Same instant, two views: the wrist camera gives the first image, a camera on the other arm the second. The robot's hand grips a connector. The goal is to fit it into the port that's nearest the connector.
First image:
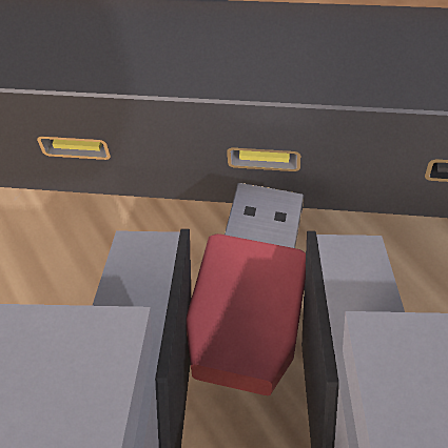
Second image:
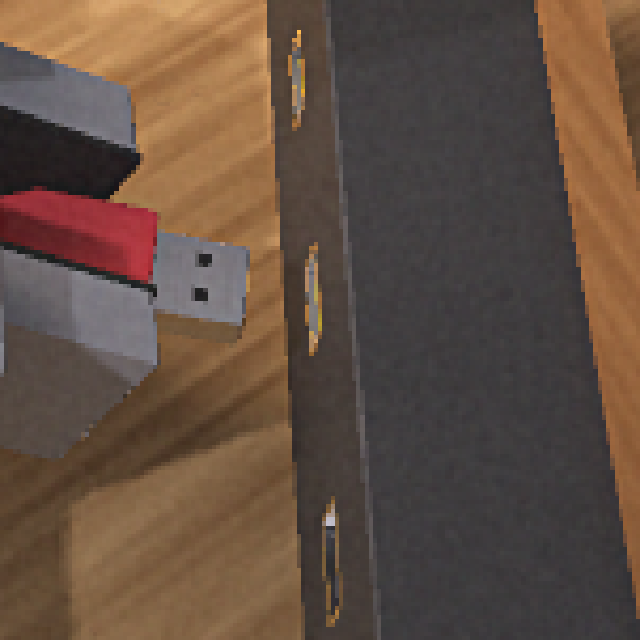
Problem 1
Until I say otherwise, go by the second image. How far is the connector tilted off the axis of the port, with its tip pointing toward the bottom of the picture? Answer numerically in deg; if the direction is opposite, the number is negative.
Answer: +7
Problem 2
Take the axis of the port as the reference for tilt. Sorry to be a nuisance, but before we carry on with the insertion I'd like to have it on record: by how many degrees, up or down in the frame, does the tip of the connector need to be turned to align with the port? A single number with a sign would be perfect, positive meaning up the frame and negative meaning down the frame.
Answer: +7°
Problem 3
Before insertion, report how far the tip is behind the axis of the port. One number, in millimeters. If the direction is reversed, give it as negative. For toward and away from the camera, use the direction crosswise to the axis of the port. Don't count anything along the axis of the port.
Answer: -2.9
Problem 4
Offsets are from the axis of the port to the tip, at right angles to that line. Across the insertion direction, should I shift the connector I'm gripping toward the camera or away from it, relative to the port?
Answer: I should shift it away from the camera.
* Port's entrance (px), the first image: [263, 159]
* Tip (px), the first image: [270, 194]
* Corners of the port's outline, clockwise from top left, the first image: [230, 149], [297, 153], [296, 169], [231, 165]
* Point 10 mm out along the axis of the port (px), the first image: [259, 204]
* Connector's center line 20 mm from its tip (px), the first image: [248, 297]
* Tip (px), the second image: [243, 296]
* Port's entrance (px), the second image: [313, 299]
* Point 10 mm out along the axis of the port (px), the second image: [233, 295]
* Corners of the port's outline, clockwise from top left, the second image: [314, 246], [320, 327], [312, 353], [306, 272]
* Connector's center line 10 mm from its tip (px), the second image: [163, 281]
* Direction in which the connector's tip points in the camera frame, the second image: [0.98, 0.18, 0.02]
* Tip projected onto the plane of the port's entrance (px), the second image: [317, 300]
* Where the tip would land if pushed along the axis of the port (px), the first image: [273, 153]
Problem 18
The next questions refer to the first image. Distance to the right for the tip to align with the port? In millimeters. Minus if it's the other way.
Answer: -1.8
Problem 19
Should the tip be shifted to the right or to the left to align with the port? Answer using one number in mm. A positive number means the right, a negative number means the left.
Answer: -1.8
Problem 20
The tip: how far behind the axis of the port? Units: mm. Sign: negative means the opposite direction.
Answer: -2.3
